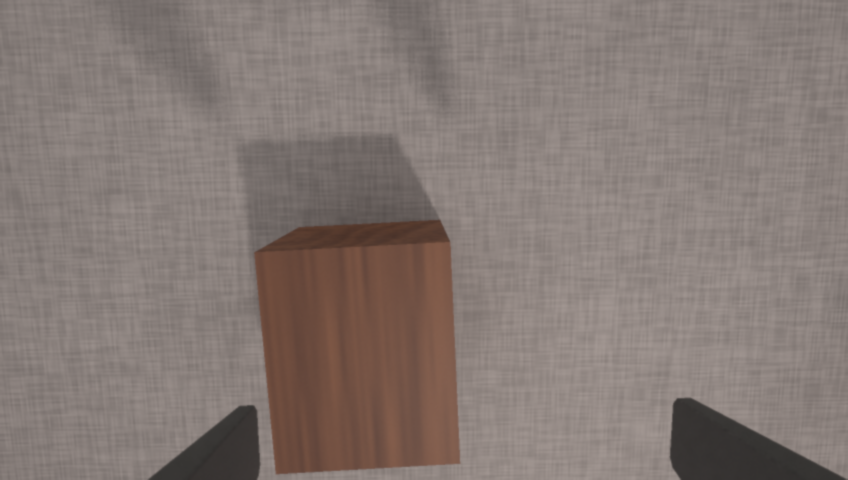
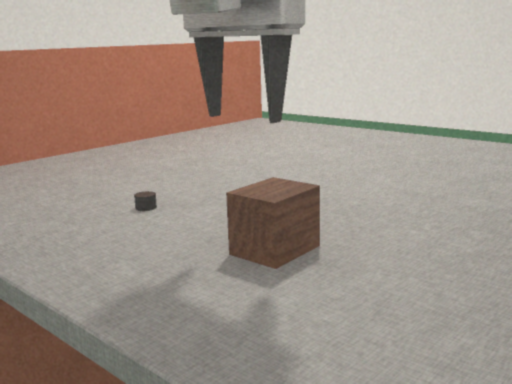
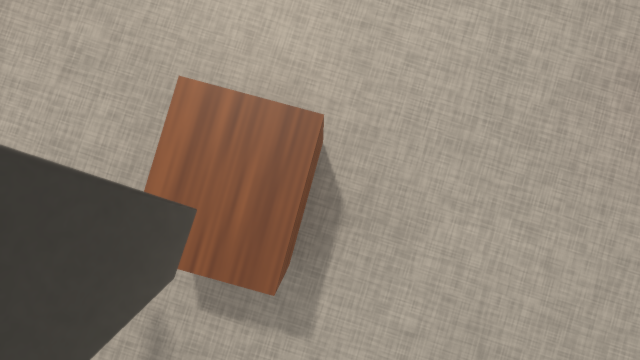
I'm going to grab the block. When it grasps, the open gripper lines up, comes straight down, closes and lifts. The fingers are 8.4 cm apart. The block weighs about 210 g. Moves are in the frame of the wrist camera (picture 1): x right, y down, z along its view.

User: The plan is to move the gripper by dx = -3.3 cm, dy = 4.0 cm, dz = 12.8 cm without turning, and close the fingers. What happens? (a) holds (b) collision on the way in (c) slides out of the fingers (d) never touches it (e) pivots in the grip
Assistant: a
